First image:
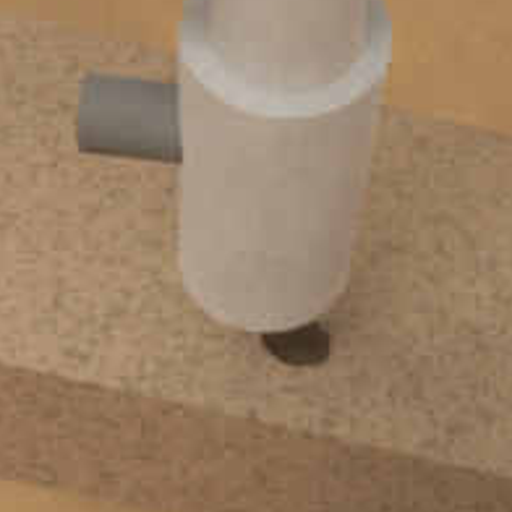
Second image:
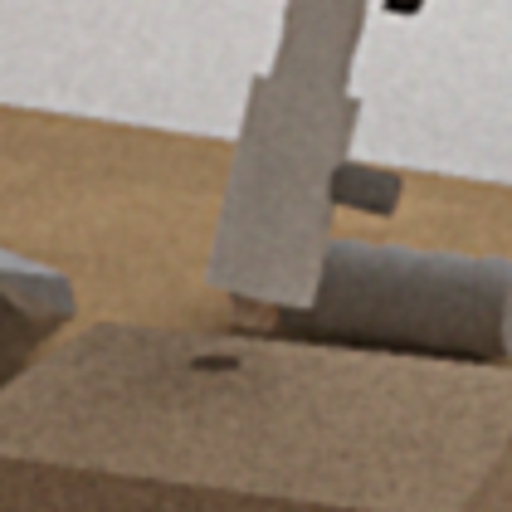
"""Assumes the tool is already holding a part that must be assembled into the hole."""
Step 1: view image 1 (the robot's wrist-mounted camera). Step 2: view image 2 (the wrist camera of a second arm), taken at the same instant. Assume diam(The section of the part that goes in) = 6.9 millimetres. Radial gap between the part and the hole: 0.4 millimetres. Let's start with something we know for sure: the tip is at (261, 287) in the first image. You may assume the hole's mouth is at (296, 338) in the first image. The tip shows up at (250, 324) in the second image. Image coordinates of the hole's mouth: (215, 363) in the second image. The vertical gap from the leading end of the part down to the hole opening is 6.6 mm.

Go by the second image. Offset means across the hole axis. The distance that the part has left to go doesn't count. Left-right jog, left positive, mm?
5 mm
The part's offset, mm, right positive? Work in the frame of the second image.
5 mm
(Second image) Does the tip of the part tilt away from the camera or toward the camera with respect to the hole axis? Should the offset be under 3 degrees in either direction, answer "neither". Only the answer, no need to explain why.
toward
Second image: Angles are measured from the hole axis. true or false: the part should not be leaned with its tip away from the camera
false
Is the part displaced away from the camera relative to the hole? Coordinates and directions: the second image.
No
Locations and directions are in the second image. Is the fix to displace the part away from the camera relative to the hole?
Yes
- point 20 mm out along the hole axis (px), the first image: (351, 194)
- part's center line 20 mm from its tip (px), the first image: (273, 163)
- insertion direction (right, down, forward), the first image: [-0.20, 0.58, 0.79]
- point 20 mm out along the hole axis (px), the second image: (213, 236)
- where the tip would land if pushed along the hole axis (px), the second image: (250, 365)
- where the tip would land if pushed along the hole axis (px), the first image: (246, 332)
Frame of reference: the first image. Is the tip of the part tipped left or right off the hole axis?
right
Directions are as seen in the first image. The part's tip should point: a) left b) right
a
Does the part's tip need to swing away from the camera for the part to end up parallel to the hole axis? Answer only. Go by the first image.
no
